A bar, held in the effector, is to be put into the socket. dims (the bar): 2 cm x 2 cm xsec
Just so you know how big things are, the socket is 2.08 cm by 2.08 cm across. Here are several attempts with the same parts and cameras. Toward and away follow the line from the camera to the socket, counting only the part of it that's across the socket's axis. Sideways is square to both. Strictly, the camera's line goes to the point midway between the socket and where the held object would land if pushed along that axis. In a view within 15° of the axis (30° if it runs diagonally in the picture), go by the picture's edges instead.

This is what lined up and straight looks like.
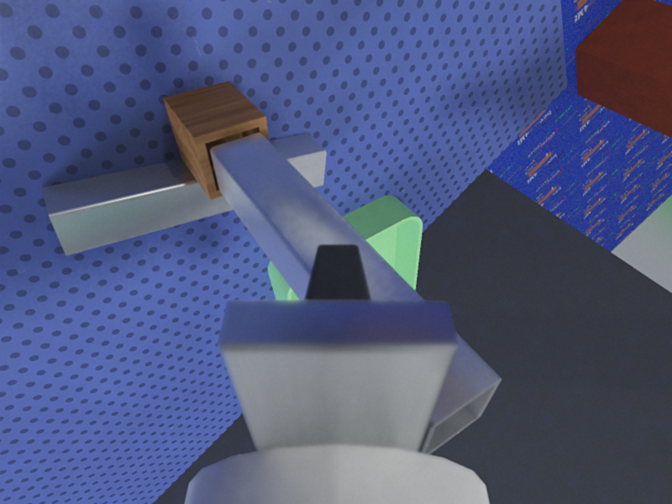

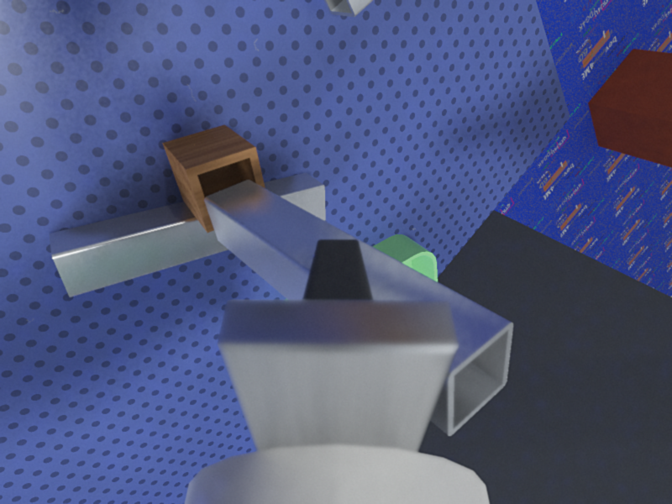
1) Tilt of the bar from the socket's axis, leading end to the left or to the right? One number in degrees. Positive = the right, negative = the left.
-6
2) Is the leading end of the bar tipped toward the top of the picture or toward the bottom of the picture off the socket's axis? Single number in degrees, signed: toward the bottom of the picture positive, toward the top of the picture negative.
4
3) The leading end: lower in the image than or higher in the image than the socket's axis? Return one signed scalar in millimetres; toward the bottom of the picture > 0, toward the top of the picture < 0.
8
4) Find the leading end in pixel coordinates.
[234, 211]
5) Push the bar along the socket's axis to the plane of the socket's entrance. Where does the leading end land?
[233, 209]
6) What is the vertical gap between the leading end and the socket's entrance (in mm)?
2 mm

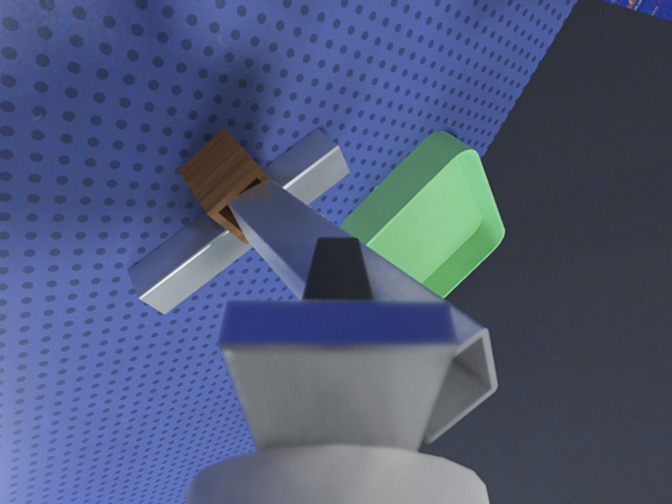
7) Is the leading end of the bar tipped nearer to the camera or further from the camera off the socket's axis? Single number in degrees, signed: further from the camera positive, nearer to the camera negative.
18
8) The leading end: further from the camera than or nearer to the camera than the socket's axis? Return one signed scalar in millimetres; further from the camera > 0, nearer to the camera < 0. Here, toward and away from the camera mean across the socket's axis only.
-1
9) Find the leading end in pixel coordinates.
[259, 210]
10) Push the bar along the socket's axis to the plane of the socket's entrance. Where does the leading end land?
[253, 203]
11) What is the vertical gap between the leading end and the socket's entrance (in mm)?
5 mm

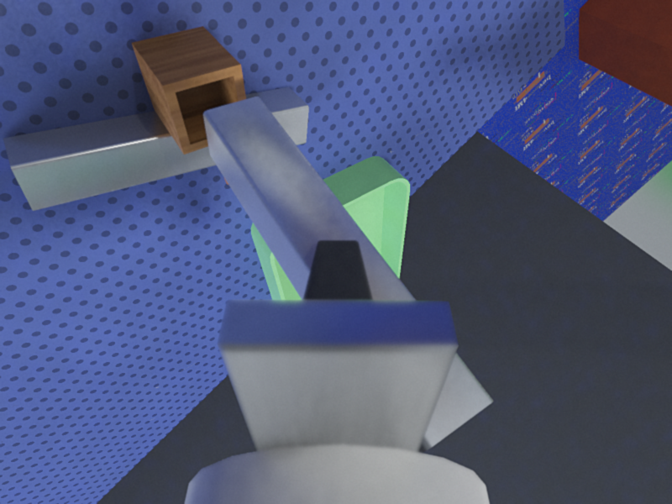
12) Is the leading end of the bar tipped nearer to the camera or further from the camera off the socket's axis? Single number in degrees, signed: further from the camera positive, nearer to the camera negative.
-7
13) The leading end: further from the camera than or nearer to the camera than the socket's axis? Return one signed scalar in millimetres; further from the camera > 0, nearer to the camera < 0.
2
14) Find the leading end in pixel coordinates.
[234, 127]
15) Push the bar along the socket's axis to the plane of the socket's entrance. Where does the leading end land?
[219, 109]
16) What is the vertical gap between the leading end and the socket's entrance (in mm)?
13 mm

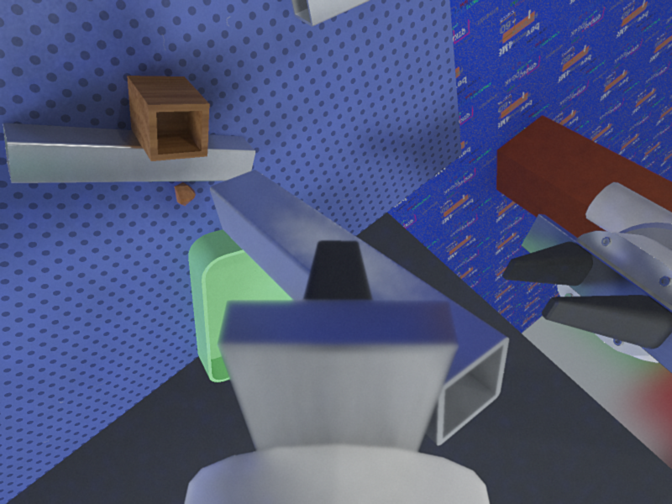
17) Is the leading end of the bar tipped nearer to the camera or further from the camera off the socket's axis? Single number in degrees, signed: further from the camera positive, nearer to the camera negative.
10
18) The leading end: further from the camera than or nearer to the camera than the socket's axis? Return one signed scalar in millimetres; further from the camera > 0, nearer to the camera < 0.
2
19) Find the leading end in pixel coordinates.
[240, 200]
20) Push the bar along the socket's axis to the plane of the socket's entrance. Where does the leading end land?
[187, 132]
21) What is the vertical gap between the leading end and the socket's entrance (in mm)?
60 mm
